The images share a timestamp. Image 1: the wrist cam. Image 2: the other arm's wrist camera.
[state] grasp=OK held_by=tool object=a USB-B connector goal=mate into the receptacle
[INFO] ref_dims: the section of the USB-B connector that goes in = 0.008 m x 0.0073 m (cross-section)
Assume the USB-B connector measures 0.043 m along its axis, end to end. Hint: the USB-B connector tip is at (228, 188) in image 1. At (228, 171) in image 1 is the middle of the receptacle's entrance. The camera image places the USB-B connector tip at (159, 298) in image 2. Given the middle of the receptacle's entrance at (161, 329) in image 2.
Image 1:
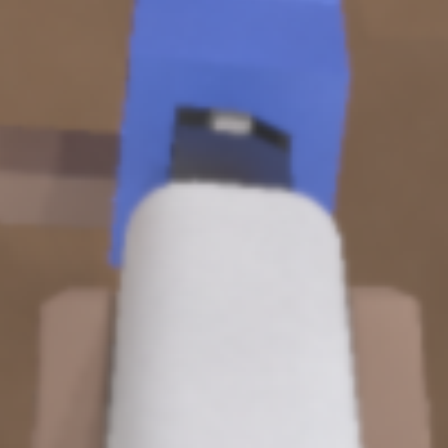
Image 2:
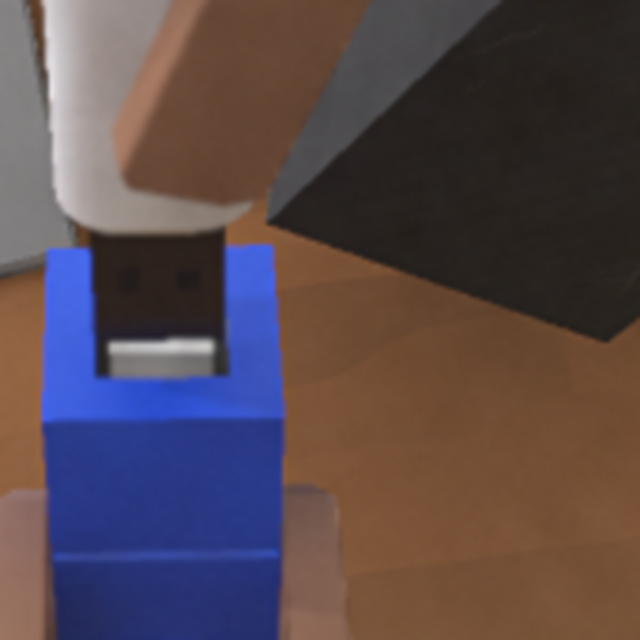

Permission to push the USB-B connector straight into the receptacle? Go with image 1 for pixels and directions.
Yes. It's lined up and straight, so guide it straight in.
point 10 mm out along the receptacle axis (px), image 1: (228, 239)
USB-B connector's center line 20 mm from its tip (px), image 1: (229, 339)
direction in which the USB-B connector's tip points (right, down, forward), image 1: [0.01, -0.21, 0.98]
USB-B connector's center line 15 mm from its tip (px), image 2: (155, 122)
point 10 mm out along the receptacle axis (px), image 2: (158, 217)
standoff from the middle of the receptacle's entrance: 2.9 mm
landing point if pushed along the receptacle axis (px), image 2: (159, 329)
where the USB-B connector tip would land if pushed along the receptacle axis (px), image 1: (228, 170)
